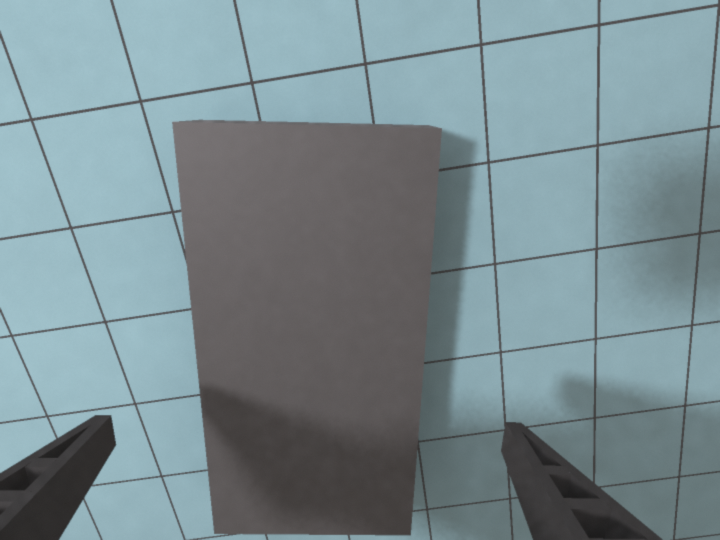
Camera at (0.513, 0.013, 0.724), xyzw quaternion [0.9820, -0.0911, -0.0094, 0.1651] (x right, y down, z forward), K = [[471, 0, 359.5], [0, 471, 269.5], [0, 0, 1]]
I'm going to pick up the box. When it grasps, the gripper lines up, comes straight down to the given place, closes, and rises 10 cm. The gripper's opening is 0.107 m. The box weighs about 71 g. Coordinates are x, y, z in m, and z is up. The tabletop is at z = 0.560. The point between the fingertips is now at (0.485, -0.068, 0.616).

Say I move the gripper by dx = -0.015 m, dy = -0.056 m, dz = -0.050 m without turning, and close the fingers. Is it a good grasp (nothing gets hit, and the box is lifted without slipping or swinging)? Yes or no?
Yes
